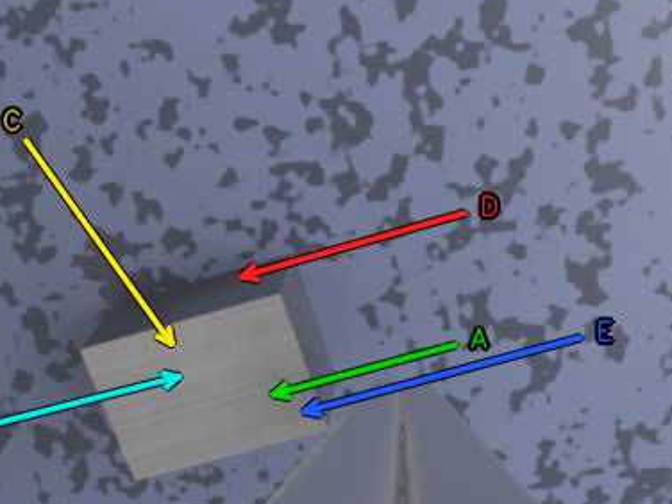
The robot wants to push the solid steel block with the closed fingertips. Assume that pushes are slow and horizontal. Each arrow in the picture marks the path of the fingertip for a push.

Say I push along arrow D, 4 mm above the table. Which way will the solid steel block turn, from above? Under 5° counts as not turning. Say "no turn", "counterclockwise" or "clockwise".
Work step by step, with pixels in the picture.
The push goes from (464, 213) to (241, 276).
In the picture, it goes mostly left.
The center of mass is at (216, 364). Projected to the push's height, it's at (222, 349).
The push's line passes above the center of mass.
Pushing left, above the center of mass, turns it counterclockwise.
Answer: counterclockwise
